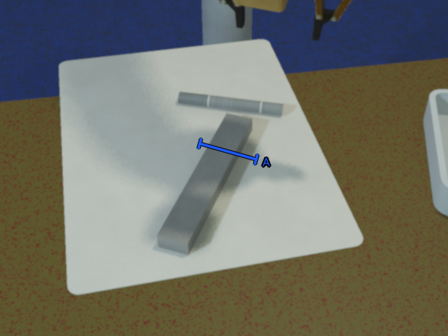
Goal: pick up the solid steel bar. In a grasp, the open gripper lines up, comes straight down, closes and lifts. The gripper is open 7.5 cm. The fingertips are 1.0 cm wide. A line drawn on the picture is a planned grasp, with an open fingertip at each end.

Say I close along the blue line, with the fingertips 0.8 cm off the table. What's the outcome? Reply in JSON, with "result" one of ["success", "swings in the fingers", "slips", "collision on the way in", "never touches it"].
{"result": "swings in the fingers"}
